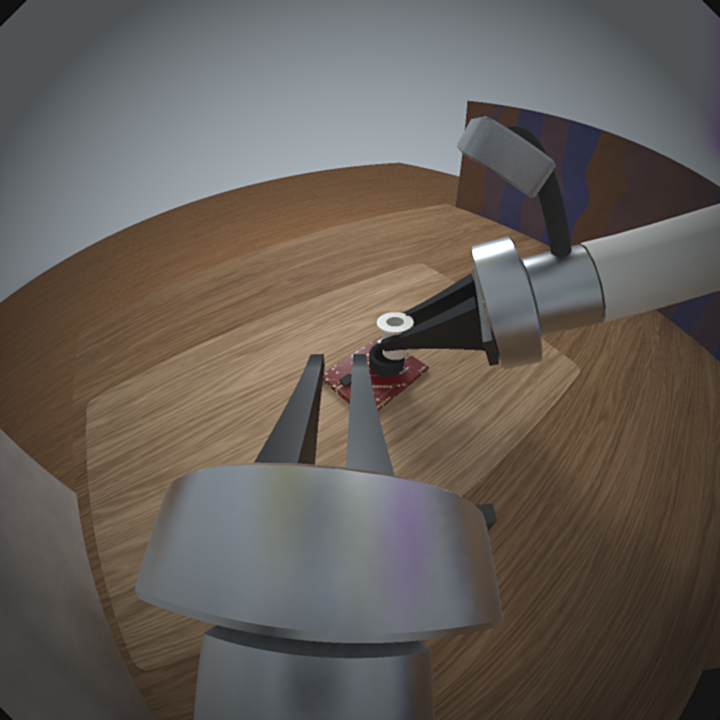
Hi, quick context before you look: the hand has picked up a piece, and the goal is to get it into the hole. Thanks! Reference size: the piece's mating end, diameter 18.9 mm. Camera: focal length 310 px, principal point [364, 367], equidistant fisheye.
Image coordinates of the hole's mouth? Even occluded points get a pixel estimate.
[387, 353]
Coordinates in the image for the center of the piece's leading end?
[395, 351]
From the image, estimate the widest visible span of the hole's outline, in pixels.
25
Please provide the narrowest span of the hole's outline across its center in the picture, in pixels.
17
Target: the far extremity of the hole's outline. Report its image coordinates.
[388, 345]
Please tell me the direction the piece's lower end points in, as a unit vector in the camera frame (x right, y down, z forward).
[0.07, 0.75, 0.65]
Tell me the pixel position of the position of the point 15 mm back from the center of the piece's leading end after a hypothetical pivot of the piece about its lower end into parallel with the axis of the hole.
[396, 336]
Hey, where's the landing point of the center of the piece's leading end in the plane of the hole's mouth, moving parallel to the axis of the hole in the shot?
[395, 354]
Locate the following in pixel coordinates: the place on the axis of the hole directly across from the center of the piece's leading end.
[387, 350]
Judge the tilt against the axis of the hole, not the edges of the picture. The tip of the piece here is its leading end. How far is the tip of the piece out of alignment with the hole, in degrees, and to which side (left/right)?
5 degrees, right
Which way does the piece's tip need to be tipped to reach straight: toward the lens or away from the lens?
Away from the lens, by 4°.
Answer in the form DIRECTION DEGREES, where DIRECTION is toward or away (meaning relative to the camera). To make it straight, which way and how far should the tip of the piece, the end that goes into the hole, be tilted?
away 4
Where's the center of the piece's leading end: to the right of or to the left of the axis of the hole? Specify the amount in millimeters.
6.0 mm right
